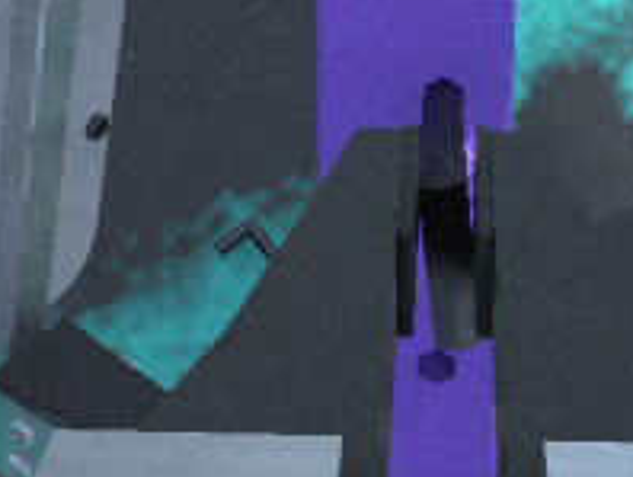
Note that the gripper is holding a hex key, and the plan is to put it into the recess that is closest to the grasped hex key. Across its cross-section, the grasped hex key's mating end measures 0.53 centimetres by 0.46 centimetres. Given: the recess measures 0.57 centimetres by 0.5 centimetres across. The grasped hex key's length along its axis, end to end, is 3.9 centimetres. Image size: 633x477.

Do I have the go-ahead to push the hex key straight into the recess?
Not yet. Swing the hex key's back end 11 degrees further from the camera, pivoting on its tip. Roll it 8 degrees clockwise, as seen from its back end. Then push it straight in.
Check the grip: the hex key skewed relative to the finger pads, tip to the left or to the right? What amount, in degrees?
1 degree left
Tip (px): (442, 104)
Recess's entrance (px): (443, 98)
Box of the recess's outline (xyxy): [422, 77, 463, 118]
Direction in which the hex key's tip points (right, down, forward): [0.02, -0.11, 0.99]
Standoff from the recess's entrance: 2 mm
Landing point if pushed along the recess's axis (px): (442, 97)
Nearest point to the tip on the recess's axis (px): (442, 105)
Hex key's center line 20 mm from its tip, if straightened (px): (440, 190)
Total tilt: 11 degrees
